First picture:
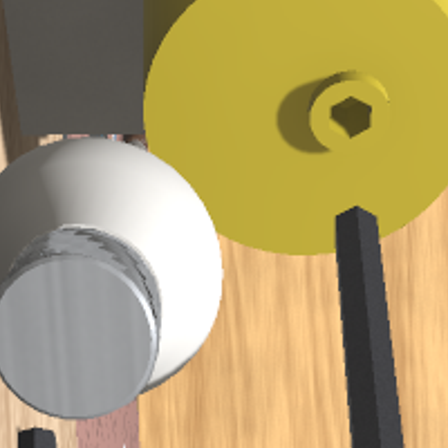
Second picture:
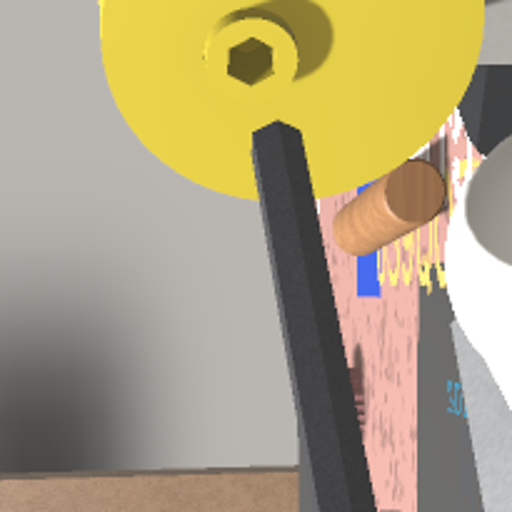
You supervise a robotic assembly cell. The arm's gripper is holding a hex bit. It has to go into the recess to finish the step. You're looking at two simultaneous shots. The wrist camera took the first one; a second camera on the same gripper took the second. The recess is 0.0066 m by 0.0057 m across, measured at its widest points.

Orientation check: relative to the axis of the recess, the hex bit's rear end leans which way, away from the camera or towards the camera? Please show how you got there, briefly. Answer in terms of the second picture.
Tip at (275, 140)
50 mm back along its center line: (339, 483)
If it were straight, that would be at (321, 449)
The difference has a component of 37.9 px away from the camera
At about 7.67 px/mm, that's 37.9 / 7.67 = 4.9 mm
Its rear end leans asin(4.9 / 50) = 6° that way, so its tip points towards the camera
So: Away
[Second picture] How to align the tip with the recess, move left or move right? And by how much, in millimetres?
1.4 mm left
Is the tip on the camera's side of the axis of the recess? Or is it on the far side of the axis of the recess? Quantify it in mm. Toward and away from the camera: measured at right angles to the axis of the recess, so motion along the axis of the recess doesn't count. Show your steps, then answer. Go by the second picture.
The second picture: tip at (275, 140), recess at (251, 61)
The first picture: tip at (355, 225), recess at (350, 117)
Let g be the gap along the axis, d the offset away from the second picture's camera, and s the offset to the right in the second picture
s ≈ 1.4 mm
In the second picture it looks 8.5 mm out along the axis: 0.52 g + 0.86 d - 0.01 s = 8.5
In the first picture it looks 13.2 mm out along the axis: 0.54 g - 0.84 d - 0.01 s = 13.2
Solving: g = 20.5 mm, d = -2.5 mm
So: 2.5 mm to the camera's side
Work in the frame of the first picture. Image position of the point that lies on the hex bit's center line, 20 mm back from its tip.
(364, 312)
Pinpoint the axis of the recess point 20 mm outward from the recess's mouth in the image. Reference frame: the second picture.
(265, 158)
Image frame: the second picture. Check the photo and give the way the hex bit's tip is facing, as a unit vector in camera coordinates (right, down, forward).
[-0.12, -0.83, 0.55]
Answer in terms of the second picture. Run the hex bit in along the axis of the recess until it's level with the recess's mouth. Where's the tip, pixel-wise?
(260, 41)
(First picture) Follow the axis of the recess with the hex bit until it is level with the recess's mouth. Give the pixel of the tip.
(342, 134)
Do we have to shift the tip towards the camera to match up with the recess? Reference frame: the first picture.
Yes
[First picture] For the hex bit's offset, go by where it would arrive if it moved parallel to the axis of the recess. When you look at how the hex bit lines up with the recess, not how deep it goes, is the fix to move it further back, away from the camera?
No
